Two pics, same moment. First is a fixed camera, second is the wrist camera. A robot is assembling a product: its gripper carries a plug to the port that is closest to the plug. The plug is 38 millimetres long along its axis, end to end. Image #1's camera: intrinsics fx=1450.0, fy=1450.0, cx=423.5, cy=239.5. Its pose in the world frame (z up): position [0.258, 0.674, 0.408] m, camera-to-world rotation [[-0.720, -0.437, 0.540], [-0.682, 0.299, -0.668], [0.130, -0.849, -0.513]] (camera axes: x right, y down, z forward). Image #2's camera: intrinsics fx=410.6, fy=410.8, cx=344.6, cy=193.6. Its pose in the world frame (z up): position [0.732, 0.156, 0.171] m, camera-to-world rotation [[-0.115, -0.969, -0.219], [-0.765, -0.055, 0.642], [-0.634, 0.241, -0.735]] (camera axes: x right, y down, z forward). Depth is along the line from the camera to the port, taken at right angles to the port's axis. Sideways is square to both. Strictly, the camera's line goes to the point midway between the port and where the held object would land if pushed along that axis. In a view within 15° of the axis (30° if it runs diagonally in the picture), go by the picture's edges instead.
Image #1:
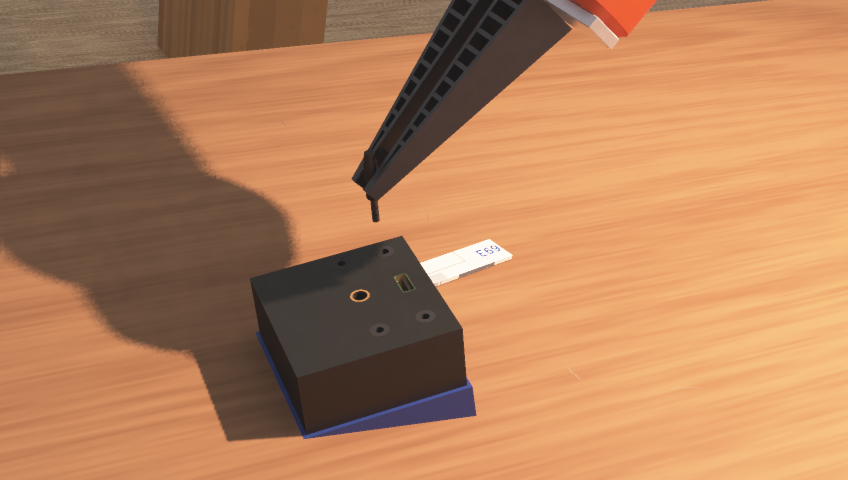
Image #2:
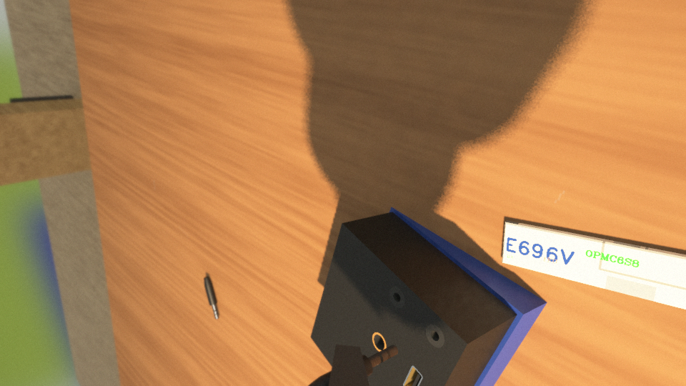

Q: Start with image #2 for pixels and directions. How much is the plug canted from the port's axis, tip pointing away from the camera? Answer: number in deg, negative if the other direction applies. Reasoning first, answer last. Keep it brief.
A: If it were straight, the plug would be seen about 52° from end-on
It's seen about 53° from end-on
Its back end leans 53 - 52 = 1° farther from the camera, so its tip points closer to the camera
Answer: -1

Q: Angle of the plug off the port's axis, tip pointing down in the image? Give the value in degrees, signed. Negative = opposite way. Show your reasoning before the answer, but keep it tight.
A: Tip at (395, 349)
10 mm back along its center line: (374, 360)
If it were straight, that would be at (374, 359)
The difference has a component of 0.4 px down in the image
At about 3.15 px/mm, that's 0.4 / 3.15 = 0.1 mm
Its back end leans asin(0.1 / 10) = 1° that way, so its tip points up in the image
Answer: -1

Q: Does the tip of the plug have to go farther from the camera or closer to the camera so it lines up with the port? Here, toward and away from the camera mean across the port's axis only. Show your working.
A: Image #2: tip at (395, 349), port at (434, 335)
Image #1: tip at (376, 221), port at (384, 251)
Let g be the gap along the axis, d the offset away from image #2's camera, and s the offset downward in image #2
s ≈ -2.2 mm
In image #2 it looks 14.6 mm out along the axis: 0.73 g + 0.68 d + 0.01 s = 14.6
In image #1 it looks 14.6 mm out along the axis: 0.81 g - 0.58 d - 0.1 s = 14.6
Solving: g = 18.7 mm, d = 1.4 mm
Answer: Closer

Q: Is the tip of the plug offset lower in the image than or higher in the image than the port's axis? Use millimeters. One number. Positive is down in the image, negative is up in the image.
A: -2.2
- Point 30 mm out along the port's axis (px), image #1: (378, 199)
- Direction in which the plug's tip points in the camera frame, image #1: [0.07, 0.80, 0.59]
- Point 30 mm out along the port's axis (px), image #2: (377, 366)
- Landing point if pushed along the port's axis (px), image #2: (429, 331)
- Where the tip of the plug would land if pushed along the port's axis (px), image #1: (379, 253)

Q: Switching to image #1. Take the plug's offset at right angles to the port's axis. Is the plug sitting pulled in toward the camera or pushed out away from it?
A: Pulled in toward the camera, 1.0 mm.

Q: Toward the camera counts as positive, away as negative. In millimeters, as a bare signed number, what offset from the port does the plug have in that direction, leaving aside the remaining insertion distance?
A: 1.0
